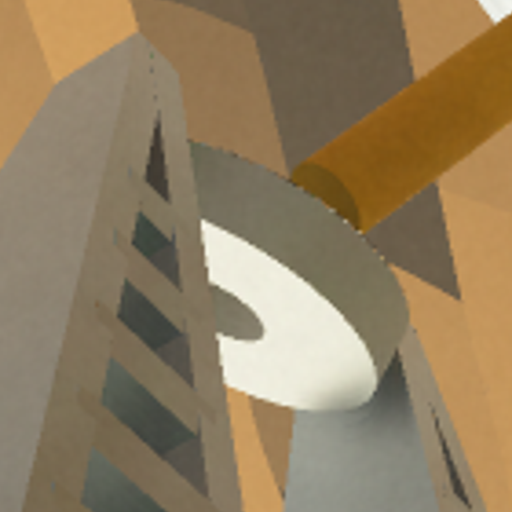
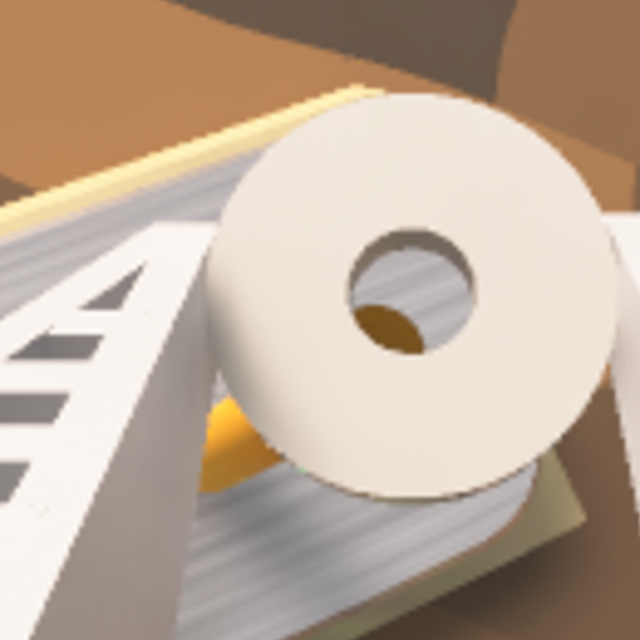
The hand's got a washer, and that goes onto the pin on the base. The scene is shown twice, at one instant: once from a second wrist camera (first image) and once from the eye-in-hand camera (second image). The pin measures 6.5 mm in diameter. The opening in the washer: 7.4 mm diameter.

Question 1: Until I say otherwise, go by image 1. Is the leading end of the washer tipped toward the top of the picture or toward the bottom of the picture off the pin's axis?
up

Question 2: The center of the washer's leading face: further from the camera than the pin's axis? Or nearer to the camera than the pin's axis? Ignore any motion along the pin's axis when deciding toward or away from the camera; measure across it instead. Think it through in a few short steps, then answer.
Image 1: leading end at (252, 246), pin at (324, 204)
Image 2: leading end at (411, 308), pin at (378, 354)
Let g be the gap along the axis, d the offset away from image 1's camera, and s the offset downward in image 1
s ≈ -0.6 mm
In image 1 it looks 5.6 mm out along the axis: 0.83 g + 0.56 d = 5.6
In image 2 it looks -1.3 mm across the axis (down is positive): -0.99 d - 0.16 s = -1.3
Solving: g = 5.8 mm, d = 1.4 mm
Final answer: further

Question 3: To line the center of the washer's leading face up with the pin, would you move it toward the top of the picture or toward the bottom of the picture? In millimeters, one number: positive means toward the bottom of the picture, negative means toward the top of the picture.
0.6
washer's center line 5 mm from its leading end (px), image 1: (217, 305)
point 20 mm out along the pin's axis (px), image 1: (114, 359)
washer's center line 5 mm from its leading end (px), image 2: (411, 291)
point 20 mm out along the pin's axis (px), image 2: (511, 272)
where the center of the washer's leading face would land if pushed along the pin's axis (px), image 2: (378, 330)
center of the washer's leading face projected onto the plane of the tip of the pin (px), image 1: (310, 203)
